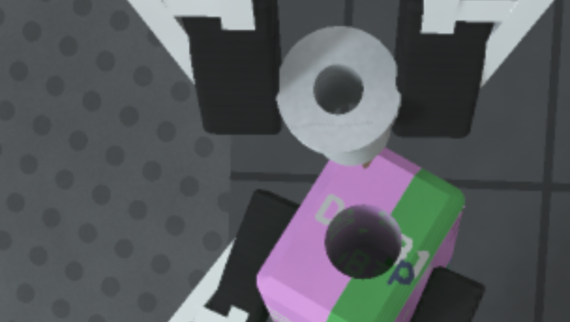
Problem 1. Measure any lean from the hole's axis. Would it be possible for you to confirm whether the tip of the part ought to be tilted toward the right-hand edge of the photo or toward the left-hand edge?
It ought to be tilted toward the left-hand edge.
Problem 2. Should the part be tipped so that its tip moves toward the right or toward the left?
Its tip should move toward the left.
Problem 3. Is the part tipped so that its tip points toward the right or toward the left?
Its tip points toward the right.
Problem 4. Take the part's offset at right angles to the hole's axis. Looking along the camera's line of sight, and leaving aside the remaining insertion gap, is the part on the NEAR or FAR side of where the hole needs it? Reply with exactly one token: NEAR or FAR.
FAR
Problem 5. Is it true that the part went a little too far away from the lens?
Yes
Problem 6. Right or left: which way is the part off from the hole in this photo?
It's off to the left.
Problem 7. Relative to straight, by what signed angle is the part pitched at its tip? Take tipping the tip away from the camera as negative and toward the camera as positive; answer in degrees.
-11°
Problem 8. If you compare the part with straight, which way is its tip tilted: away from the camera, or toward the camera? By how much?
Away from the camera, 11 degrees
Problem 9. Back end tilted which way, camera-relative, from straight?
Toward the camera.
